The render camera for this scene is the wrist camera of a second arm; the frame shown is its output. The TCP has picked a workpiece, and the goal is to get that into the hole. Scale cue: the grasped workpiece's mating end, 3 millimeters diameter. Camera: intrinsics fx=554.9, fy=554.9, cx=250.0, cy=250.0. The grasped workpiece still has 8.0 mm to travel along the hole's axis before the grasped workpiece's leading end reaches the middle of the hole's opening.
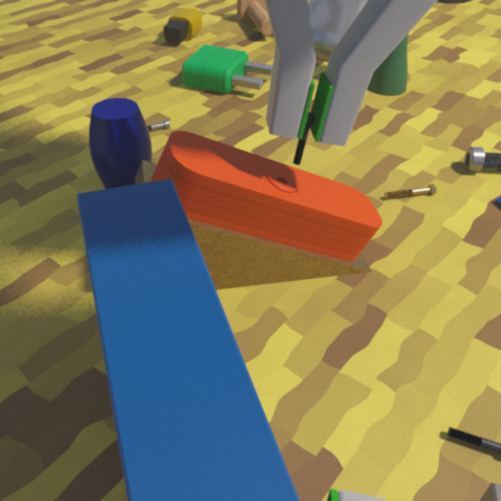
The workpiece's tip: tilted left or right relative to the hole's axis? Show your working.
Tip at (296, 163)
10 mm back along its center line: (303, 137)
If it were straight, that would be at (310, 140)
The difference has a component of 7.6 px left
At about 2.84 px/mm, that's 7.6 / 2.84 = 2.7 mm
Its tail end leans asin(2.7 / 10) = 16° that way, so its tip points right
Final answer: Right
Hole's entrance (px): (282, 179)
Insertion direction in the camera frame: [-0.44, 0.72, 0.53]
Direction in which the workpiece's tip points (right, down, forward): [-0.19, 0.83, 0.53]
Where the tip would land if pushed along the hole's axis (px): (286, 181)
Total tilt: 16°
